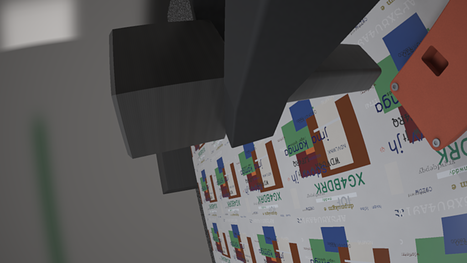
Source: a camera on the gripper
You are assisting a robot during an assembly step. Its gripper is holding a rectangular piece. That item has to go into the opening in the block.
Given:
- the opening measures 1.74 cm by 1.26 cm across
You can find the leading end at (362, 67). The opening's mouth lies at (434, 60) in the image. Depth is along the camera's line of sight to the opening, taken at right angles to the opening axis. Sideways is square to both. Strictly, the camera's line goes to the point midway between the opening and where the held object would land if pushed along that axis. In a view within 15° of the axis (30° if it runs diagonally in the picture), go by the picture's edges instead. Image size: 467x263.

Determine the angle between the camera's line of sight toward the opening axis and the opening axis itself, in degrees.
19
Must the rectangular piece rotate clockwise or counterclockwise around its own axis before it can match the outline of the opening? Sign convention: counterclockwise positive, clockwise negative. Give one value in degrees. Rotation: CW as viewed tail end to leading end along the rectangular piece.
+1
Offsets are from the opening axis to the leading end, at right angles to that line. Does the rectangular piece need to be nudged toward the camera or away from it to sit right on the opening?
Toward it
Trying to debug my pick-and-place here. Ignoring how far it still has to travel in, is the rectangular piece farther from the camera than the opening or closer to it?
Farther
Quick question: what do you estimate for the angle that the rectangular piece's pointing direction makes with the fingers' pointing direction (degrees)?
78
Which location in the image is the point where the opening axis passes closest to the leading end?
(377, 40)
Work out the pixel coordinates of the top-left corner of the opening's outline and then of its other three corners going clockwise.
(431, 44), (449, 63), (437, 77), (420, 58)
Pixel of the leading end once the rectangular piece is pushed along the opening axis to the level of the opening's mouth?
(424, 77)
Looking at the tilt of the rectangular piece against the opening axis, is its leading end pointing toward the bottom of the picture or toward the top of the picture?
up
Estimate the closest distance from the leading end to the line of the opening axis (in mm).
13
